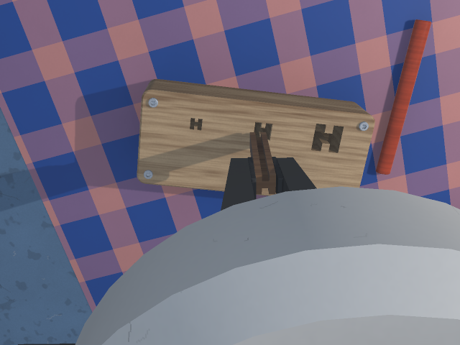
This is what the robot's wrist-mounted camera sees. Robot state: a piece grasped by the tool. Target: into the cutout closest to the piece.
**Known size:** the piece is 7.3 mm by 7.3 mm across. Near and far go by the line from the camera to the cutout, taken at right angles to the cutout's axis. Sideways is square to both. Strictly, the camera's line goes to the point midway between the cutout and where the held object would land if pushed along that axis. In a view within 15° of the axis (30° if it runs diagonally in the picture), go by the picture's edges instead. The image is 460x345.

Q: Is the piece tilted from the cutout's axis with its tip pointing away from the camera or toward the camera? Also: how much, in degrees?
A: Away, 1°
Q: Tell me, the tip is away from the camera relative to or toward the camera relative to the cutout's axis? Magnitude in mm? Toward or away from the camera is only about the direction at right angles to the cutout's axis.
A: Away, 1.6 mm
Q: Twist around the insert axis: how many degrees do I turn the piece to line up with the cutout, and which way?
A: 8°, clockwise
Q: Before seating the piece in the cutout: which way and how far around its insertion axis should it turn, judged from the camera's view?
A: clockwise 8°
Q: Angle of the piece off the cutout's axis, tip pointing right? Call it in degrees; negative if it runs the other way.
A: 2
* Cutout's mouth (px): x=262, y=131
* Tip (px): x=257, y=139
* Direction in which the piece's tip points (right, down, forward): [0.01, -0.37, 0.93]
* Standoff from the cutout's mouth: 4.6 mm
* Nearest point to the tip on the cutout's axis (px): x=263, y=134
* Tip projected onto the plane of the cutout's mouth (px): x=256, y=136
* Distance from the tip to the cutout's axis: 3.6 mm
